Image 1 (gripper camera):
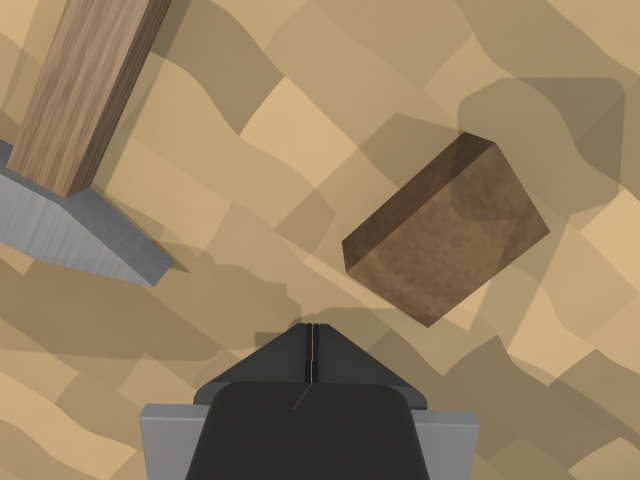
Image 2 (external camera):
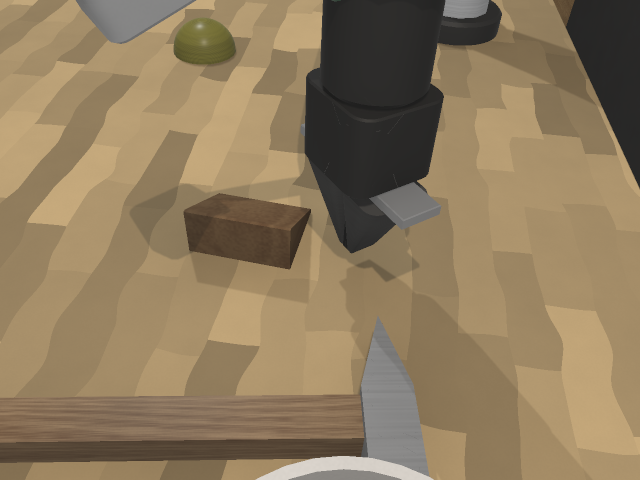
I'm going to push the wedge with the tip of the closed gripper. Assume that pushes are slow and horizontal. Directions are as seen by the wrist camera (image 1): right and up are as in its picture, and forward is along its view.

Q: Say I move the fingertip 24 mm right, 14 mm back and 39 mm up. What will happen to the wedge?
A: It slides, and turns clockwise by about 20° (seen from above).
